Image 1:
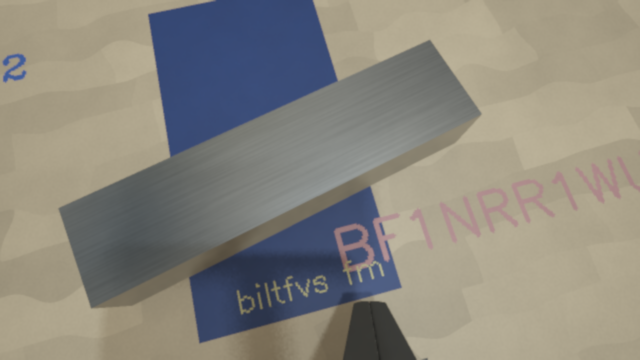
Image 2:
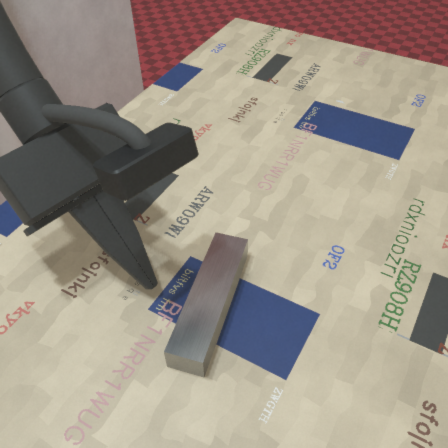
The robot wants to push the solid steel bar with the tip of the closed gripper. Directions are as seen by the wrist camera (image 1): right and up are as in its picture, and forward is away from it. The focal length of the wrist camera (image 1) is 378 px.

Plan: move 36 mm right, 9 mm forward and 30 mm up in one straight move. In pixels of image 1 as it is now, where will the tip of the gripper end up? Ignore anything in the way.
(472, 209)

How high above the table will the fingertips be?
13 mm

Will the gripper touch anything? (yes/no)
no

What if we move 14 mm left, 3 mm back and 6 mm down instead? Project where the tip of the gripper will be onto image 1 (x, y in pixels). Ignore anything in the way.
(322, 333)

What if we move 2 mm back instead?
(369, 311)
